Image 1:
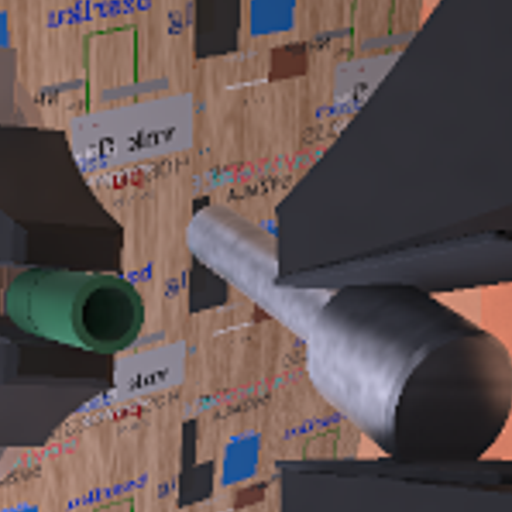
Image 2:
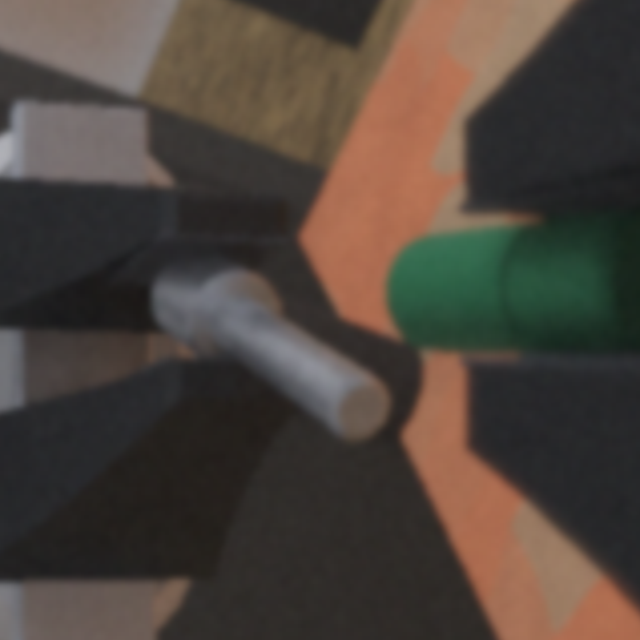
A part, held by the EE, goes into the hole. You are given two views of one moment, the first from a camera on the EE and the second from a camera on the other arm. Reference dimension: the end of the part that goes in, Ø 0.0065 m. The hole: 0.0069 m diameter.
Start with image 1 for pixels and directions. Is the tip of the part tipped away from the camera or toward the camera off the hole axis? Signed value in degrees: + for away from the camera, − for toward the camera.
0

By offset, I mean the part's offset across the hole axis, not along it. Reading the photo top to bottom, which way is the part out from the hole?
Toward the top

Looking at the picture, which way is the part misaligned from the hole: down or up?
Up

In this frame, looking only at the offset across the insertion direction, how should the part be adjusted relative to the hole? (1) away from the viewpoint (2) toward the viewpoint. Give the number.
2

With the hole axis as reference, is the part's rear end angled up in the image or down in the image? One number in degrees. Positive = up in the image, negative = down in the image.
-15
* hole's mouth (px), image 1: (108, 314)
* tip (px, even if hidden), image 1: (212, 232)
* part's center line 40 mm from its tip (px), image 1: (409, 372)
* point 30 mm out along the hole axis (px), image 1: (215, 336)
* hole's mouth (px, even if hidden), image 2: (436, 293)
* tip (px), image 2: (361, 410)
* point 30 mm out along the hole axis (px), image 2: (288, 302)
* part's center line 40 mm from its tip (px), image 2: (215, 308)
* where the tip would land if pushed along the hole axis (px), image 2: (471, 422)
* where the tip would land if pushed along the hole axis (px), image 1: (139, 231)

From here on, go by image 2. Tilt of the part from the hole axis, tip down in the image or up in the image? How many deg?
down, 15 degrees

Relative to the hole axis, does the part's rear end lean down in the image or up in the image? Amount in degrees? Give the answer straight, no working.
up, 15 degrees

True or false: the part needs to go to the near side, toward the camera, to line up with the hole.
True

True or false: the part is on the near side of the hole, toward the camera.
False
